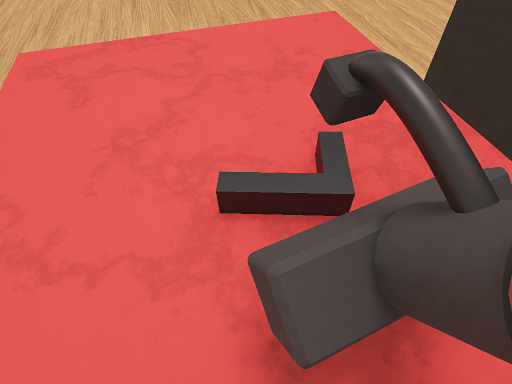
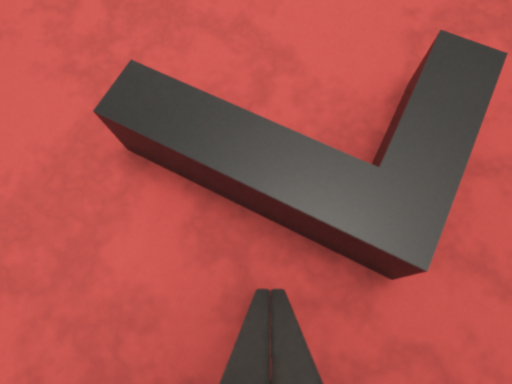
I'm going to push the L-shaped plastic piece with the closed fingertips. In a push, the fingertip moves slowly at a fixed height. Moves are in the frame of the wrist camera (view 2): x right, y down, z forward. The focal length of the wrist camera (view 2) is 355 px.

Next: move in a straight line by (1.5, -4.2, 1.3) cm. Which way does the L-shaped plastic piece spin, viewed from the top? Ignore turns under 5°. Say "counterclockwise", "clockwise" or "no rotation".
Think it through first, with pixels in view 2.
The push goes from (270, 297) to (308, 173).
In view 2, it goes mostly up.
The center of mass is at (318, 156). Projected to the push's height, it's at (315, 165).
The push's line passes through the center of mass.
Pushing up, through the center of mass, slides it with almost no turn.
Answer: no rotation
